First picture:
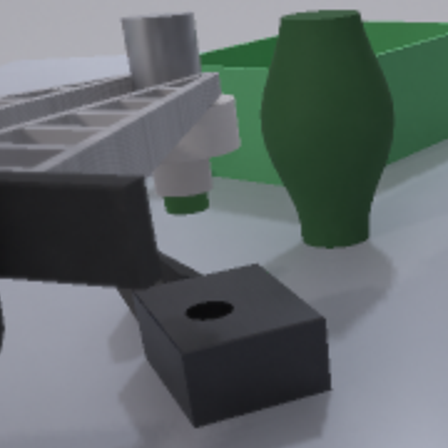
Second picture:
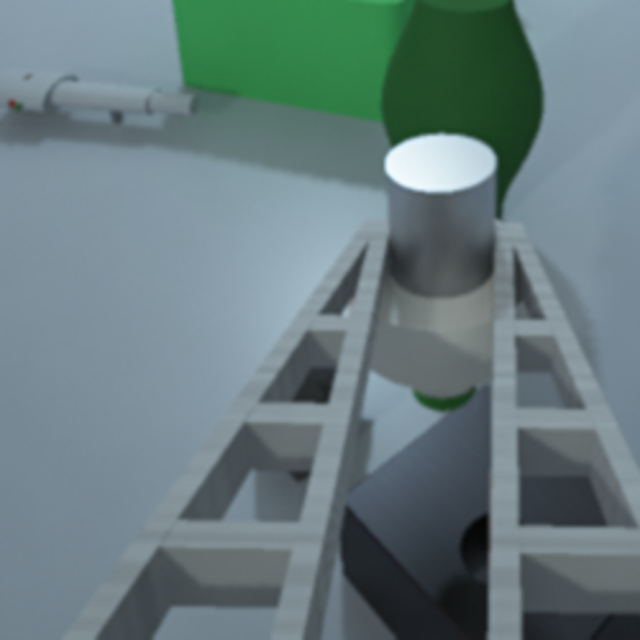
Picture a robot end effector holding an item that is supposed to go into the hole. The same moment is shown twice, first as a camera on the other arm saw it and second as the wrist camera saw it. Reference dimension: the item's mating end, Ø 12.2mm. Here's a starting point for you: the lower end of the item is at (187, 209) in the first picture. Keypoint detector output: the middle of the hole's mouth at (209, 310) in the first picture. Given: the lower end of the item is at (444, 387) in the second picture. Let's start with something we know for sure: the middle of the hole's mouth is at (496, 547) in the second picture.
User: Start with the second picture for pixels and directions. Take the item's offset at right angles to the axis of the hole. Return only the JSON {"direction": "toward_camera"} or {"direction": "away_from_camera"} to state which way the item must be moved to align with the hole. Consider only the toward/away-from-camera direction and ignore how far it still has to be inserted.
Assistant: {"direction": "toward_camera"}

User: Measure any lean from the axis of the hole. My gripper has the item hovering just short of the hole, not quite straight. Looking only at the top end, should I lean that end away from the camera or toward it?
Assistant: Toward the camera.

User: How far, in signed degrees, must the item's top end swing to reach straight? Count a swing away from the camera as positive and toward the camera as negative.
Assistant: -3°
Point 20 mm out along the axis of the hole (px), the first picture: (198, 239)
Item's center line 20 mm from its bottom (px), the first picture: (176, 134)
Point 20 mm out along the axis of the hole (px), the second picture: (500, 470)
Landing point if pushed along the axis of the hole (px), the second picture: (443, 473)
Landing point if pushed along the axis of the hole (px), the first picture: (200, 287)

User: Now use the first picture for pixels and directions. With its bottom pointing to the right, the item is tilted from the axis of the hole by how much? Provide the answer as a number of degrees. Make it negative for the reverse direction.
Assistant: 0

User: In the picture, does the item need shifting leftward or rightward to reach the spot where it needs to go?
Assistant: It needs shifting rightward.

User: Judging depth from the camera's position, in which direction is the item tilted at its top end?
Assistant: Away from the camera's position

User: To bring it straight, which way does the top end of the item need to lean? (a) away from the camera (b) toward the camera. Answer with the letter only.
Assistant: b

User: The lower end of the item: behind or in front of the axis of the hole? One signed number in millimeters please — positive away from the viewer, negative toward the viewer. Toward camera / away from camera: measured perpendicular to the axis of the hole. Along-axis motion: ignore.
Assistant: 18.3

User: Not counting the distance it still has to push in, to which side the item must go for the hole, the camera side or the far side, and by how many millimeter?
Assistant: To the camera side, 18.3 mm.
